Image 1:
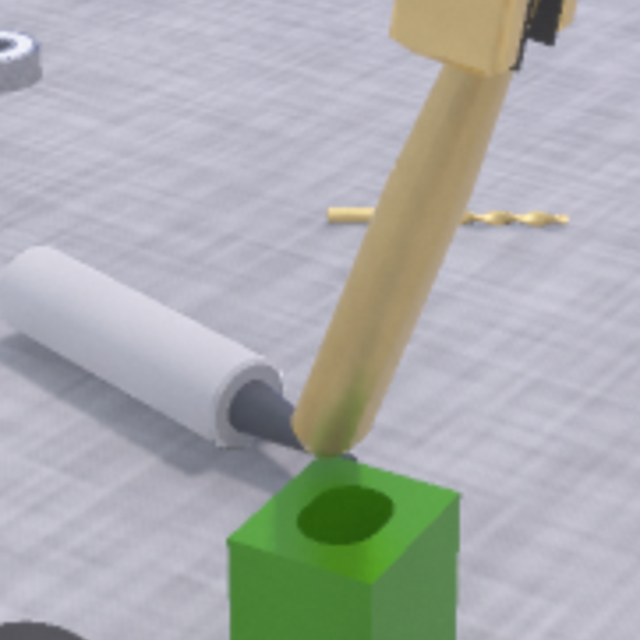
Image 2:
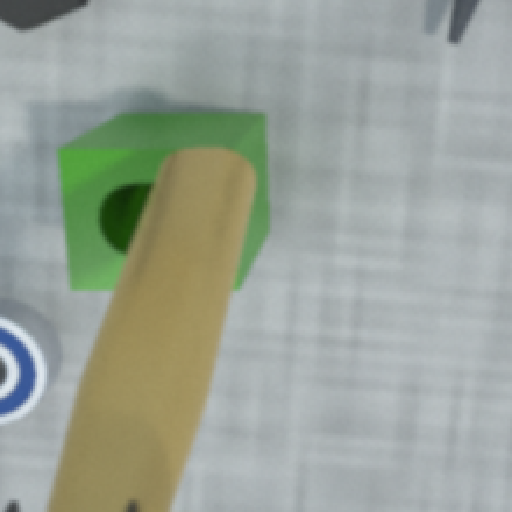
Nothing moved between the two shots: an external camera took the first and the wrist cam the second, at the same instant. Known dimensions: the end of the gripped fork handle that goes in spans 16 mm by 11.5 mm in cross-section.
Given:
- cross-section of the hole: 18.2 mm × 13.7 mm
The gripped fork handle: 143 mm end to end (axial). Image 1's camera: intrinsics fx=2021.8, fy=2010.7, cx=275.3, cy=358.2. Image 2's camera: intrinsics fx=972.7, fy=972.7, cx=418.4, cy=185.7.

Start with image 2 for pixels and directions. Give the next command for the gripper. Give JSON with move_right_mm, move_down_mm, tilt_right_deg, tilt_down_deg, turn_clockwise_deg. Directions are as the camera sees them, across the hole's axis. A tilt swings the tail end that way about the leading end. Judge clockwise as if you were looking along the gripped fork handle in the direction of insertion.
{"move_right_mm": -12.4, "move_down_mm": 11.0, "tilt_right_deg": -1, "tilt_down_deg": -20, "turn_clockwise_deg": 0}
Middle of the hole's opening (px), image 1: [345, 514]
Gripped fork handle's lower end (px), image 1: [324, 441]
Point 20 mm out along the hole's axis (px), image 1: [345, 407]
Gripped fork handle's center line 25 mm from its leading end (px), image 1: [371, 327]
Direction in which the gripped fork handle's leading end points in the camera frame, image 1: [-0.29, 0.75, 0.59]
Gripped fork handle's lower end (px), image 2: [211, 165]
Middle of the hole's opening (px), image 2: [149, 220]
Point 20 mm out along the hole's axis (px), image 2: [115, 256]
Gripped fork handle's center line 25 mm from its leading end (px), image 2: [184, 256]
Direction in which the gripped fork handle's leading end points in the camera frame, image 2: [-0.02, -0.56, 0.83]
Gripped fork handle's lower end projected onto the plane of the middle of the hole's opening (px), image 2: [216, 159]
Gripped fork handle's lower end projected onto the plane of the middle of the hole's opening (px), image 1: [324, 462]

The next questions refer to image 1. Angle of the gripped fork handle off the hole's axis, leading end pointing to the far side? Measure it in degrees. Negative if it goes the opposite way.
9.4

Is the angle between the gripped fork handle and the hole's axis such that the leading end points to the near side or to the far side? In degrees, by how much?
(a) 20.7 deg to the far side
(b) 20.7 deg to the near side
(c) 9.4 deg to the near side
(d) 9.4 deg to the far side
d

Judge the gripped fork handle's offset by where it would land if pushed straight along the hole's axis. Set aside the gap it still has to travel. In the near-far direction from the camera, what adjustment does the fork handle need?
Move it nearer the camera.

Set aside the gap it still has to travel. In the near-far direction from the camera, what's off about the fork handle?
It's too far from the camera.
